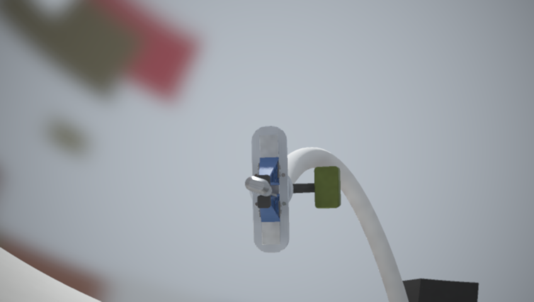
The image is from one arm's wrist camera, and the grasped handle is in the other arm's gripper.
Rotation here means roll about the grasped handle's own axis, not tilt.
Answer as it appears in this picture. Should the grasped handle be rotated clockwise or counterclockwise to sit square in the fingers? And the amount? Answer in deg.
Counterclockwise, 17 degrees
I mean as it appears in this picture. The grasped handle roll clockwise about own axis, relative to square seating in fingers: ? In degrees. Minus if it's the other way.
17
